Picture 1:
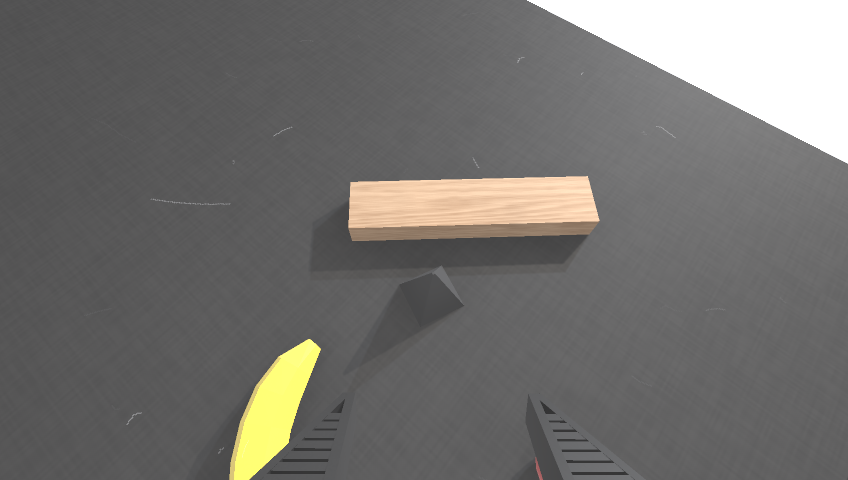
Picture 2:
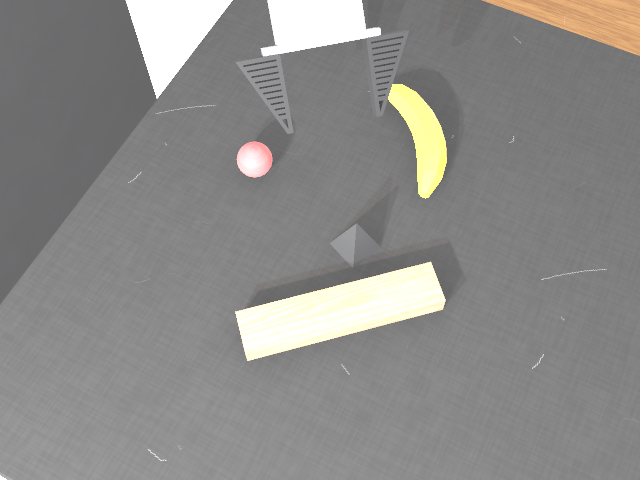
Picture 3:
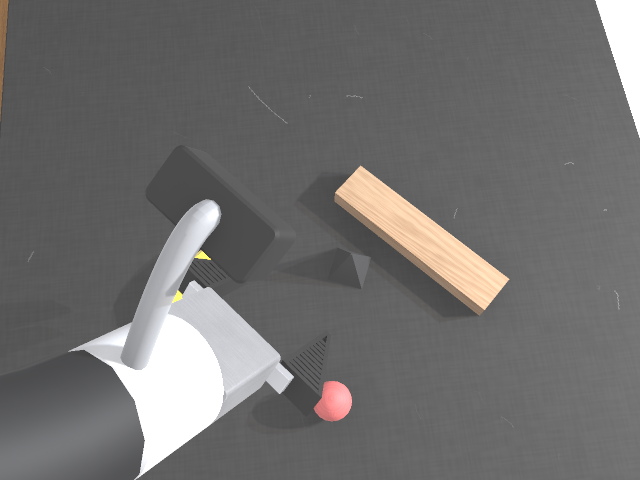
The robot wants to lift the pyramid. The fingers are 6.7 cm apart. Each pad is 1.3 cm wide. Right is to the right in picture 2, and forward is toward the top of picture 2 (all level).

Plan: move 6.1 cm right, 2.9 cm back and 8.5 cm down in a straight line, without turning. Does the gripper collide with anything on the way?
Yes.
